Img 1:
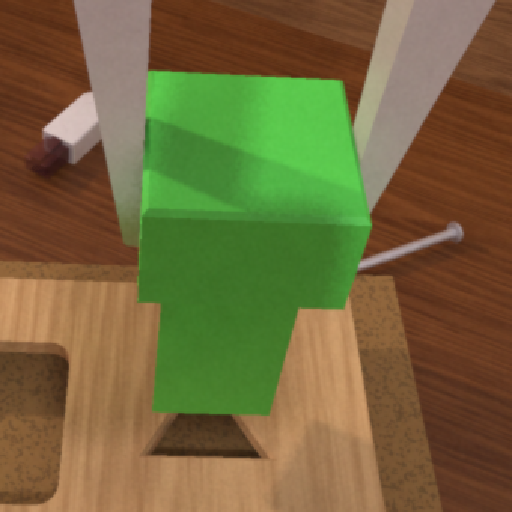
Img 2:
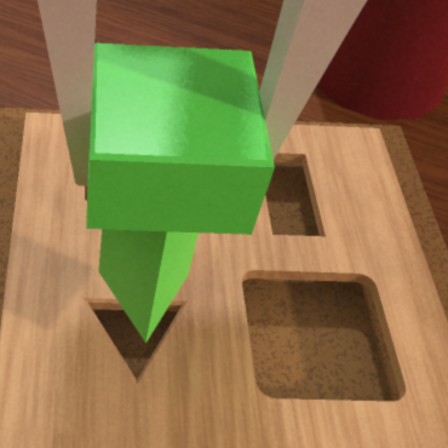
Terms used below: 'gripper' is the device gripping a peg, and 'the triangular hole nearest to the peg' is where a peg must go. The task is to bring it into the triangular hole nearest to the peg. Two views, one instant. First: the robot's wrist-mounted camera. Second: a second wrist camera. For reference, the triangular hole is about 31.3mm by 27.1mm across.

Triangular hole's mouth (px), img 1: [207, 423]
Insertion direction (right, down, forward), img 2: [-0.07, 0.65, 0.76]
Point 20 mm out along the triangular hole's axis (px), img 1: [214, 380]
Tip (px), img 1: [209, 384]
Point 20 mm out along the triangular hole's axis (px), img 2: [141, 292]
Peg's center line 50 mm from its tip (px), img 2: [163, 185]
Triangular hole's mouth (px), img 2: [135, 326]

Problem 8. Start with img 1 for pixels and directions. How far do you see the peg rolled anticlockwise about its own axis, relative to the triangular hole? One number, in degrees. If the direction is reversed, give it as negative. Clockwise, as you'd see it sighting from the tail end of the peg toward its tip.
0
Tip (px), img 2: [144, 295]
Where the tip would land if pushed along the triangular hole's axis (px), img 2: [138, 326]
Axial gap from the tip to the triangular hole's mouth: 18.2 mm
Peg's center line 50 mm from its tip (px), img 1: [233, 248]
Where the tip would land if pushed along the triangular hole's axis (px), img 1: [203, 423]
